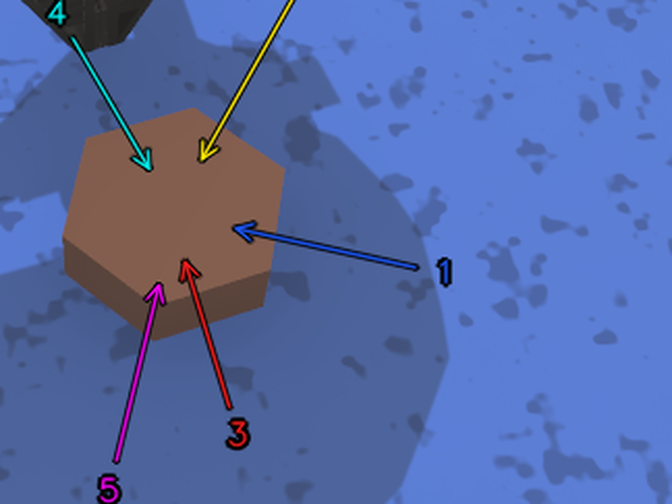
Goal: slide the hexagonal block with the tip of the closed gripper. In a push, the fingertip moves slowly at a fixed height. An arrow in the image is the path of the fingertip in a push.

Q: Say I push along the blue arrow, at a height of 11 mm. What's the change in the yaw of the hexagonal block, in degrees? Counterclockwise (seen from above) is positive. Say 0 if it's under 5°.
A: 0
